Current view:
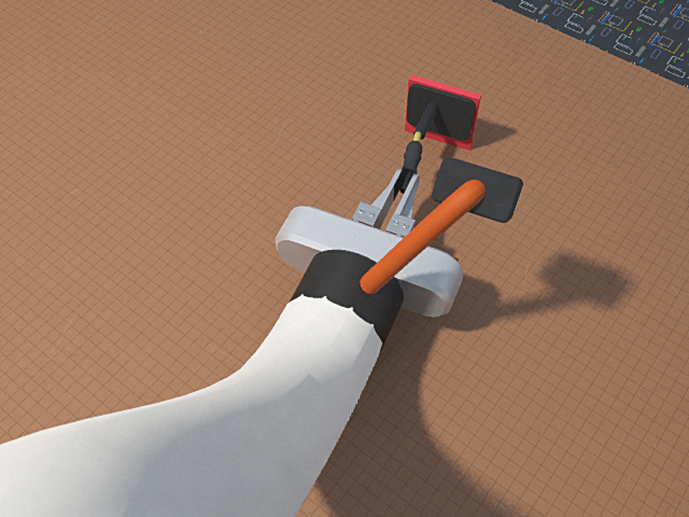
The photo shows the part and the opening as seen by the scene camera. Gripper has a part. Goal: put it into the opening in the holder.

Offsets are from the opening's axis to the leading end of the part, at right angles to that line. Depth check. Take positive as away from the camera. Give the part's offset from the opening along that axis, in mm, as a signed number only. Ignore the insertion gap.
-4
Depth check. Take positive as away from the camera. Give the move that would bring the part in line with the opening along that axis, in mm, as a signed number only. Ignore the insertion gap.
+4
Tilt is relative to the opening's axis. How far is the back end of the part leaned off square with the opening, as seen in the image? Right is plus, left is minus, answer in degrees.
10°
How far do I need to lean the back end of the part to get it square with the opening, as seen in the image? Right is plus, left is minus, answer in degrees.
-10°
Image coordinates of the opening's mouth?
[418, 135]
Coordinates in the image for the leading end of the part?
[418, 133]
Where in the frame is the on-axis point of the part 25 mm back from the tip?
[412, 156]
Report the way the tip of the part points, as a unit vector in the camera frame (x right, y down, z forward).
[0.23, -0.83, 0.50]
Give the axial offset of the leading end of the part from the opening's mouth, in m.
0.002
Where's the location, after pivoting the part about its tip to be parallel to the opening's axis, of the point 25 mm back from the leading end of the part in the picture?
[407, 155]
